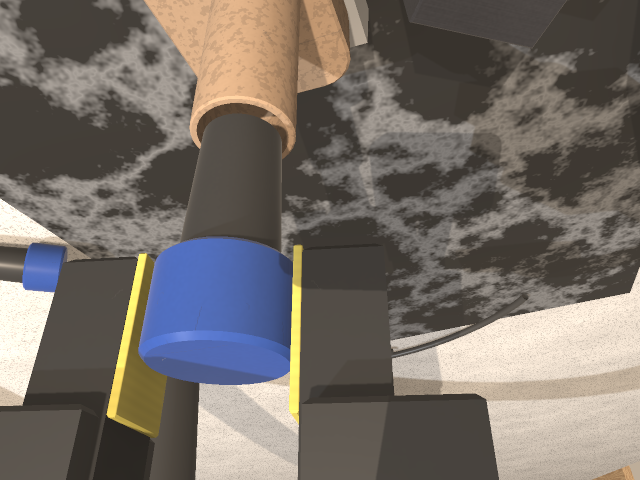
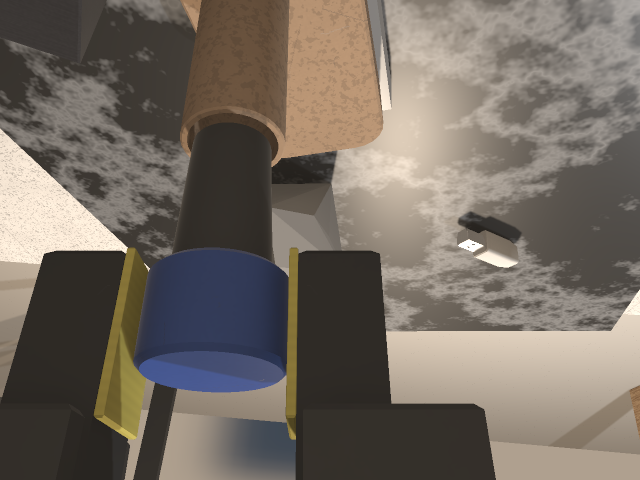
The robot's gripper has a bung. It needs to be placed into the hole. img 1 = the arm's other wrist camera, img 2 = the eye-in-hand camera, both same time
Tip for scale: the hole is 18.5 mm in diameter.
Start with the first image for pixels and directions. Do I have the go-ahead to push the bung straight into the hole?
Yes. It's lined up and straight, so push it straight in.
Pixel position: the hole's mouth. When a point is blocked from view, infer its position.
[243, 136]
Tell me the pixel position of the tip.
[242, 141]
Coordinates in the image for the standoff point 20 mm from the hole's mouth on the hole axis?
[234, 219]
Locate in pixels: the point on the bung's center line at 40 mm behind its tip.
[222, 329]
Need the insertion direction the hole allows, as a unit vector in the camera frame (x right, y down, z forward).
[0.00, -0.86, 0.51]
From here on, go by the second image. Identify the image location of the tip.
[232, 149]
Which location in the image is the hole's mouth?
[233, 145]
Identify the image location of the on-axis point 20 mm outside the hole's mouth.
[225, 228]
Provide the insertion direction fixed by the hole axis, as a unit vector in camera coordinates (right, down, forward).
[0.00, -0.86, 0.51]
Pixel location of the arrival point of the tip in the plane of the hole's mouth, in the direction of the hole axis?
[232, 144]
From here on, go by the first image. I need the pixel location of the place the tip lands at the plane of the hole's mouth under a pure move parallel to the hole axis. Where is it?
[243, 137]
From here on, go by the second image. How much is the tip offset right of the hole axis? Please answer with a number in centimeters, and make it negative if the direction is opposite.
0.00
